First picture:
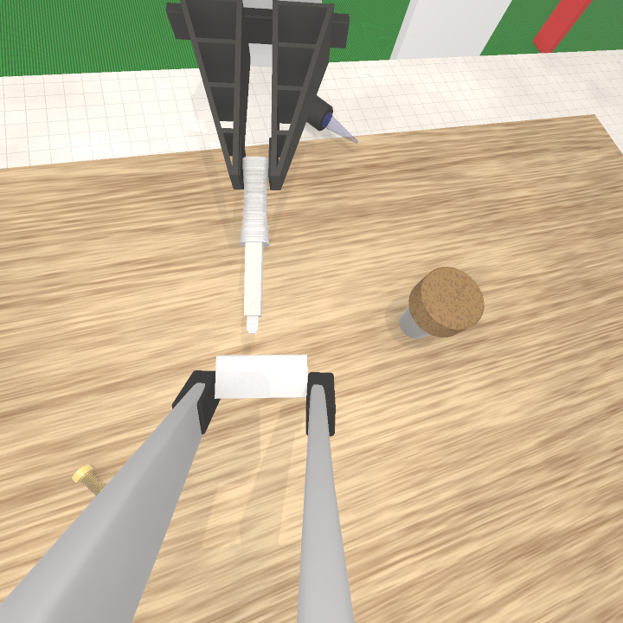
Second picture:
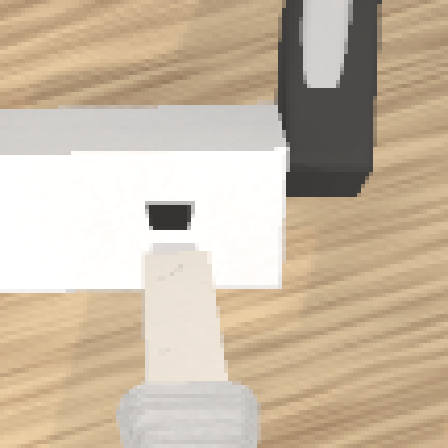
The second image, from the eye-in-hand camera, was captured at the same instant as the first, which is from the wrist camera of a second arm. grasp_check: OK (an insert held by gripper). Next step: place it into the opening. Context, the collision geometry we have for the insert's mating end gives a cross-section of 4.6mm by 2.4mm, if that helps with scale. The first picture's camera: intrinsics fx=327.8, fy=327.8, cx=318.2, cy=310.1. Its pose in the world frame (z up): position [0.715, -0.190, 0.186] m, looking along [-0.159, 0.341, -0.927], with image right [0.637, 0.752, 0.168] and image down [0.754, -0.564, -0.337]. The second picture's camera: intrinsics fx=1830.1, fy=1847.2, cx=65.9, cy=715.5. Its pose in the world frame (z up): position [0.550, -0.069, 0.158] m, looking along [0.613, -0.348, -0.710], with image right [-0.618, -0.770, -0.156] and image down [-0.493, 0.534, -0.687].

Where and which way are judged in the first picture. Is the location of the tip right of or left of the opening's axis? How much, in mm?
0 mm
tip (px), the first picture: (252, 333)
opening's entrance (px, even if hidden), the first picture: (252, 355)
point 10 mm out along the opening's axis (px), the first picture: (252, 330)
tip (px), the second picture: (172, 248)
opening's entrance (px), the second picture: (170, 216)
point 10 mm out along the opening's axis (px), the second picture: (173, 252)
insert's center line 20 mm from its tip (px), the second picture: (180, 328)
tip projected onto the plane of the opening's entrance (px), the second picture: (169, 217)
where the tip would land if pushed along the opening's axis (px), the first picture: (252, 355)
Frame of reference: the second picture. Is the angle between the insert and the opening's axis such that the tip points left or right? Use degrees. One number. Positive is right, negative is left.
0
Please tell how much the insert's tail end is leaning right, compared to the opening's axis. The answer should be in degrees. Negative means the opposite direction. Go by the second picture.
0
